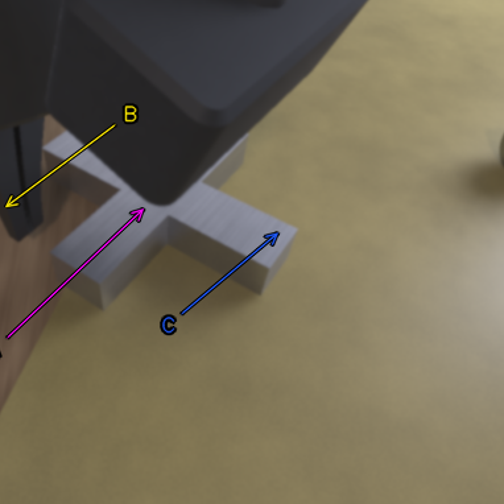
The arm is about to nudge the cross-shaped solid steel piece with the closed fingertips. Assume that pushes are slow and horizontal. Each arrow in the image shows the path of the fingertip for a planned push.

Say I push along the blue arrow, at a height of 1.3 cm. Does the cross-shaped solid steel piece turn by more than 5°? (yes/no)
yes
